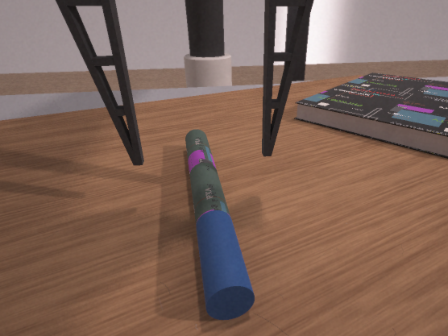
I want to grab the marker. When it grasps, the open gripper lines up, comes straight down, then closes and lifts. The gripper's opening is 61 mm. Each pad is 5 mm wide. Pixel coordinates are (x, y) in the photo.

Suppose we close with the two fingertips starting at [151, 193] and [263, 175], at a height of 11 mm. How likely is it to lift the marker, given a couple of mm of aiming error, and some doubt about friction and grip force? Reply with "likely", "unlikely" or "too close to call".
too close to call
